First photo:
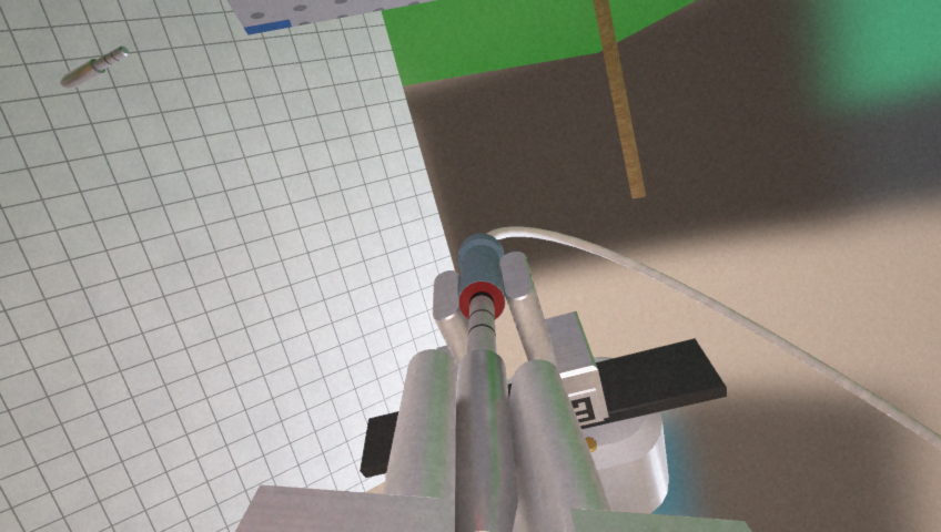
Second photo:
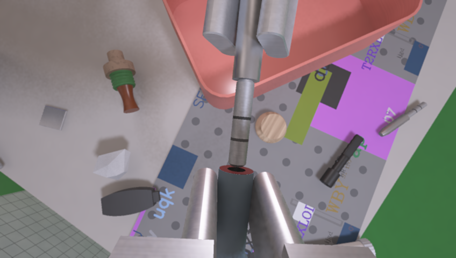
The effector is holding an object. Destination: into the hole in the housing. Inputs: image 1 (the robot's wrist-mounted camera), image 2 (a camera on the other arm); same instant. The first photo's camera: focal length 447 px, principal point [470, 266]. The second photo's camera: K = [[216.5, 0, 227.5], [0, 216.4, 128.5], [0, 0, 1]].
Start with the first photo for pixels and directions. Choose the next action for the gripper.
It's lined up and straight, so guide it straight in.
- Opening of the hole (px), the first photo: [481, 302]
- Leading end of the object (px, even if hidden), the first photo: [481, 305]
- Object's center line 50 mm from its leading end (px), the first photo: [482, 442]
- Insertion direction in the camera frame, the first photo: [0.02, -0.35, 0.94]
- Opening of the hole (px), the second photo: [236, 169]
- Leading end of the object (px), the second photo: [236, 165]
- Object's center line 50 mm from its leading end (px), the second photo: [252, 20]
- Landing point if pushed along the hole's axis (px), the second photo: [236, 169]
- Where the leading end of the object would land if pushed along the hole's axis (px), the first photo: [481, 302]
